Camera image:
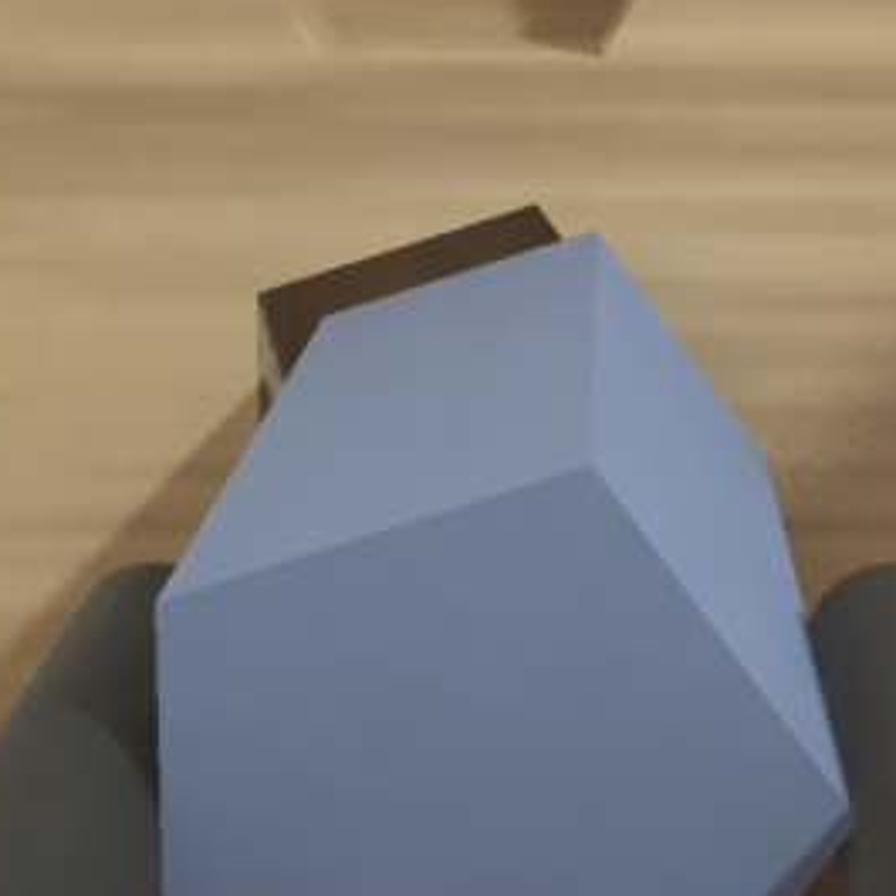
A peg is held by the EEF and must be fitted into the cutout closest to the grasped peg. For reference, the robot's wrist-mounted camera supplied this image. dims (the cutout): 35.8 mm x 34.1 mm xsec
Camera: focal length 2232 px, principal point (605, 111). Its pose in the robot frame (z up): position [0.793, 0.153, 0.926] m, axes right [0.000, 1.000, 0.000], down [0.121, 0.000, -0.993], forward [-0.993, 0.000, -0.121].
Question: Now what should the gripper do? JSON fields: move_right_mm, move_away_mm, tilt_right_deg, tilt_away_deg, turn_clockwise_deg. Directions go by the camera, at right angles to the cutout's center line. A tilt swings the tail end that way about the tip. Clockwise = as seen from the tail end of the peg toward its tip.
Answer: {"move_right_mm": -4.9, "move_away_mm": -0.2, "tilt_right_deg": 0, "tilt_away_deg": 0, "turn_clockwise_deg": 0}

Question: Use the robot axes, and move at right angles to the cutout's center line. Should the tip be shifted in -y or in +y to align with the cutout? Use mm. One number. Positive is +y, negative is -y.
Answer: -4.7

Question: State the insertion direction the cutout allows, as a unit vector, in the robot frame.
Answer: [-1.00, 0.00, 0.00]

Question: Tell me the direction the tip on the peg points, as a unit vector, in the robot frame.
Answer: [-1.00, 0.00, 0.00]

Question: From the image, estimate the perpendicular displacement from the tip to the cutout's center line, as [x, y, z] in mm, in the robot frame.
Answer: [0.0, -4.7, 1.1]
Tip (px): (522, 456)
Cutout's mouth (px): (460, 436)
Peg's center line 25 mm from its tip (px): (507, 564)
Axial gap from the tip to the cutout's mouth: 1.6 mm
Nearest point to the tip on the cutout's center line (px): (459, 442)
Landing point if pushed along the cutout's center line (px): (523, 450)
